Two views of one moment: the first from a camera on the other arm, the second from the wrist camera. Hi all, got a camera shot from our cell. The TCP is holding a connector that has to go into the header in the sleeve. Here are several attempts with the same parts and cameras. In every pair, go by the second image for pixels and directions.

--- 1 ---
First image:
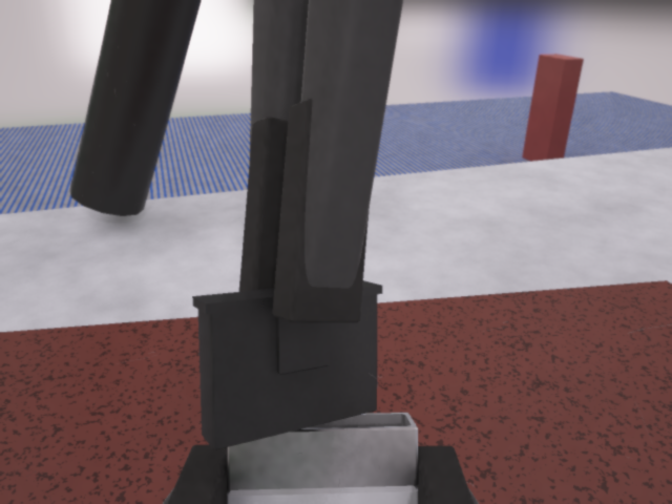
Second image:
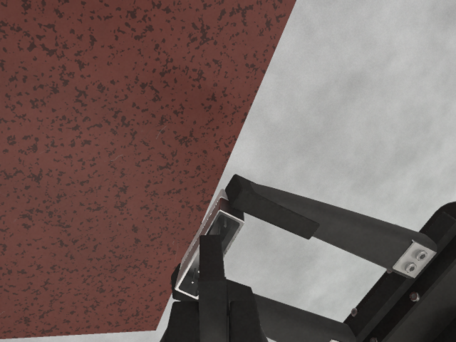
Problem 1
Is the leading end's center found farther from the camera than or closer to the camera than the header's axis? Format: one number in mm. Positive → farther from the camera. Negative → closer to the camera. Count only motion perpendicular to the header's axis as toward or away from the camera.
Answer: 7.6
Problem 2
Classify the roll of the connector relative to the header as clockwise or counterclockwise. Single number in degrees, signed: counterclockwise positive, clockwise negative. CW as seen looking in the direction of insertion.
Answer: 28
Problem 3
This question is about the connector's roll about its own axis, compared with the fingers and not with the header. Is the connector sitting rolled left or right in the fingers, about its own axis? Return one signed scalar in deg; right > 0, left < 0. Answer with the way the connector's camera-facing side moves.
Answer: 0
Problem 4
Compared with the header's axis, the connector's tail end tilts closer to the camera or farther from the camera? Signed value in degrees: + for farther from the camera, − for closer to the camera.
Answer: 2
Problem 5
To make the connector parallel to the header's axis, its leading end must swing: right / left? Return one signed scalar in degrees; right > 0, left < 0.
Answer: 5
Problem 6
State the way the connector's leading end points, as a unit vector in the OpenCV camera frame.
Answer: [-0.06, -0.36, 0.93]
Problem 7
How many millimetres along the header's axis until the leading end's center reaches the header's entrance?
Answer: 1.4 mm

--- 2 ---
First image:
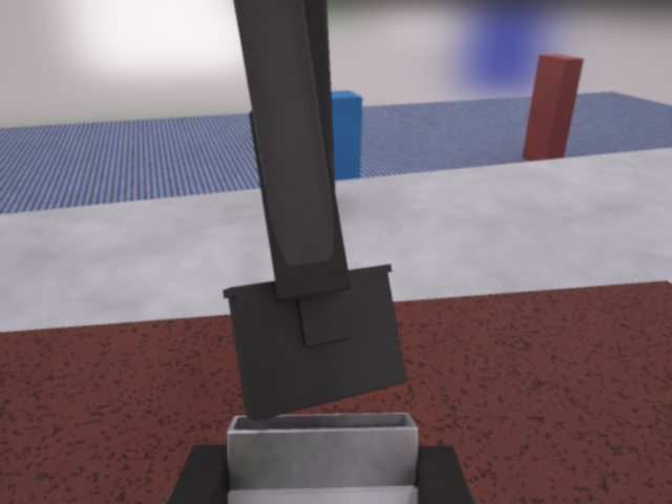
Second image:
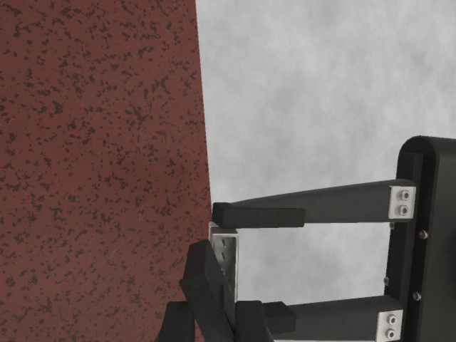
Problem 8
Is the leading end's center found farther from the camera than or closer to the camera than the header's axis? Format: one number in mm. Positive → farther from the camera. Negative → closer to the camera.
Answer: -2.7
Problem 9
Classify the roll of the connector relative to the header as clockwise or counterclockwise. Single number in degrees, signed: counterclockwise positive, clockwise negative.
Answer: 22
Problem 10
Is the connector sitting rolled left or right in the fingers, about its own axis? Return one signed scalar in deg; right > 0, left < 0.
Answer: -20
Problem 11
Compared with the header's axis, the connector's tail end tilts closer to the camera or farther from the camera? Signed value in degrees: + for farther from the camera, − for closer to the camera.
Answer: 7
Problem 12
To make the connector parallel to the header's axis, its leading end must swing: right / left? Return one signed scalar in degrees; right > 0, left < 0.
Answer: -7
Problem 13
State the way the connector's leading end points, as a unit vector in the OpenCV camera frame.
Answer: [-0.02, -0.25, 0.97]
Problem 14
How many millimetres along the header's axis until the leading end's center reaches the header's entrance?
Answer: 4.0 mm

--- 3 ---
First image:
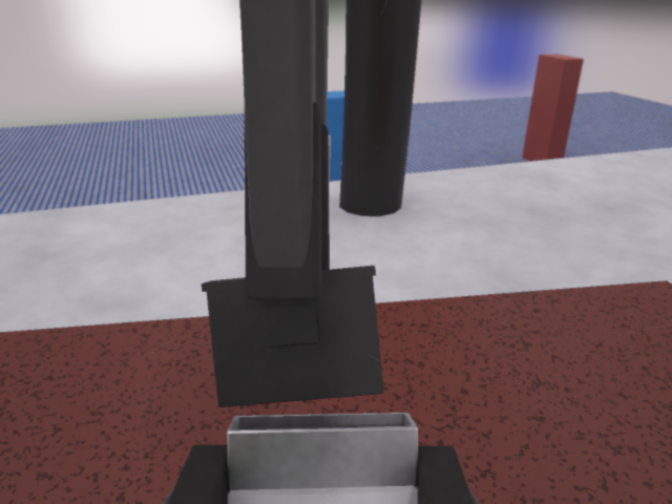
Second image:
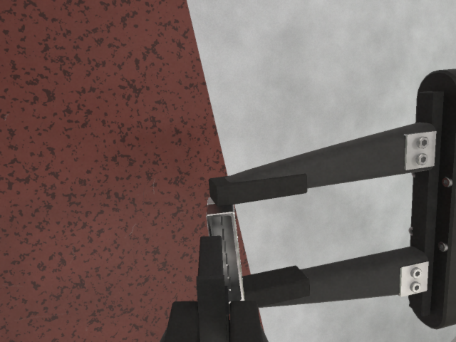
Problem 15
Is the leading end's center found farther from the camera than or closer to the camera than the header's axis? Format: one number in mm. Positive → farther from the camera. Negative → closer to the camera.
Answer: 5.5
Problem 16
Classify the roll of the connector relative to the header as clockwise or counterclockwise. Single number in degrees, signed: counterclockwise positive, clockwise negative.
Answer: -5
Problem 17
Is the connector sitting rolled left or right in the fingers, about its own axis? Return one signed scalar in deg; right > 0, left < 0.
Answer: -2
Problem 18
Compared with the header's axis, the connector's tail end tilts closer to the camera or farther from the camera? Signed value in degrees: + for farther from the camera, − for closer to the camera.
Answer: 5
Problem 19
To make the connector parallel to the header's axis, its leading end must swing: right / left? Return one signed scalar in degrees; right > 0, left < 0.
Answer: 1
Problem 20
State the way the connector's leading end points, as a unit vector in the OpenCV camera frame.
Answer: [-0.04, -0.33, 0.94]
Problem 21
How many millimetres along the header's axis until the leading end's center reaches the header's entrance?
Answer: 4.3 mm
